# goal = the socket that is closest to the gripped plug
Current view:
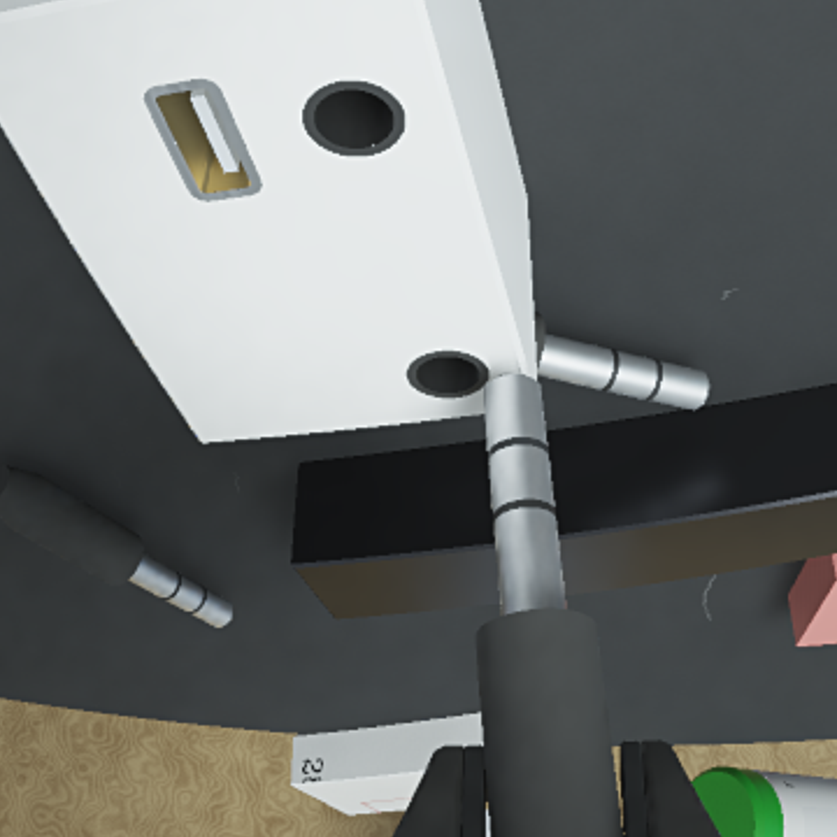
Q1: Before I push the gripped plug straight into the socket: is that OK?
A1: No. Swing the gripped plug's tail end 3° left, pivoting on its tip. Shift the gripped plug 7.0 mm left. Then guide it straight in.
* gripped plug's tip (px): (511,384)
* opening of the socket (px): (447,374)
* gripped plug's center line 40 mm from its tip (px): (545,728)
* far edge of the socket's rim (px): (448,392)
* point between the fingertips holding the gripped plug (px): (552,753)
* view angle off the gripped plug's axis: 55°
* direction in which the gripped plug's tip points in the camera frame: [-0.08, -0.68, 0.73]
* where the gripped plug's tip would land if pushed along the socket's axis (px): (510,371)
